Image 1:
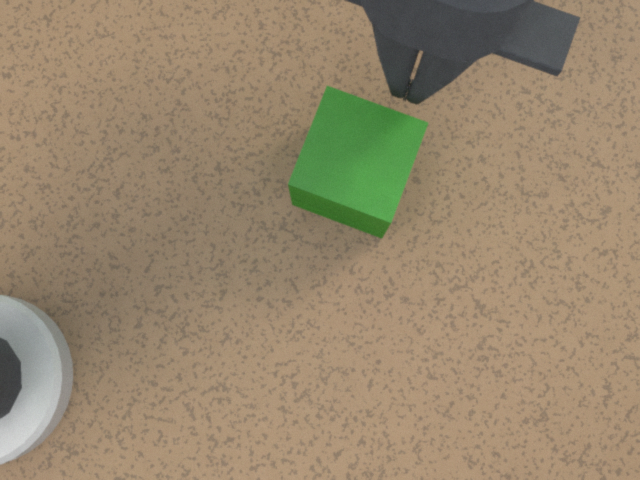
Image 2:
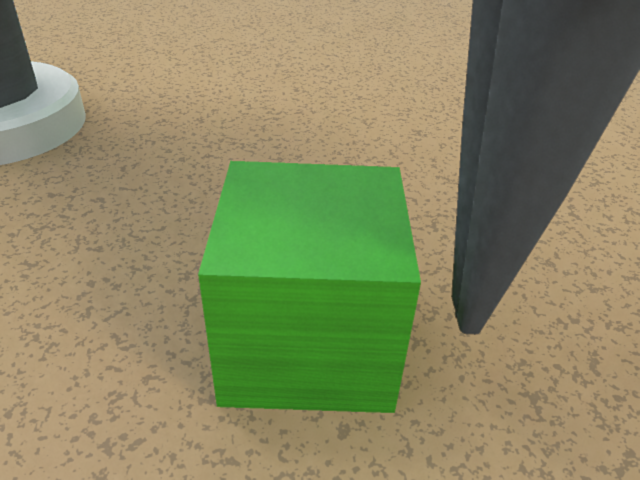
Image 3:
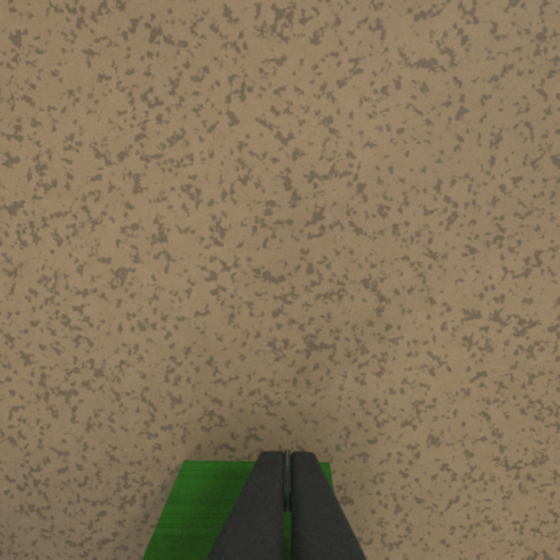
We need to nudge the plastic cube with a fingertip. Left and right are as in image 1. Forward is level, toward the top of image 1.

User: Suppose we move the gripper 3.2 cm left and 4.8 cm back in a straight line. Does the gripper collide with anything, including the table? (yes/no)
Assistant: yes
